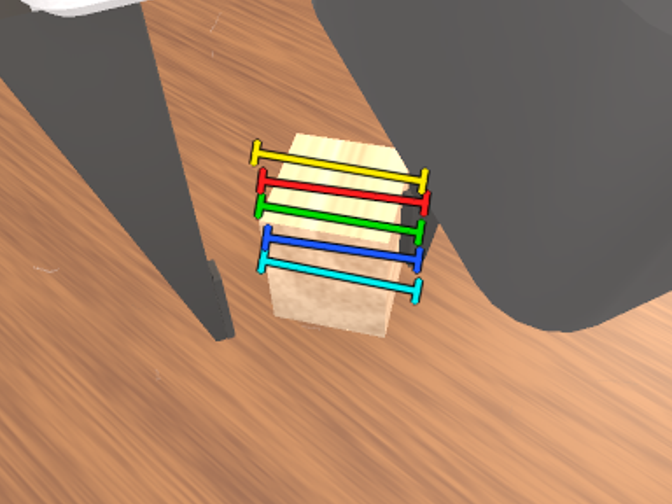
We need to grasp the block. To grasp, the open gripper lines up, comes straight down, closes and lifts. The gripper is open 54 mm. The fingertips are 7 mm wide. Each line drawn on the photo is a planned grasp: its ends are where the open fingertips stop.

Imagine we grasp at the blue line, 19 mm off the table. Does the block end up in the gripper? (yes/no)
yes
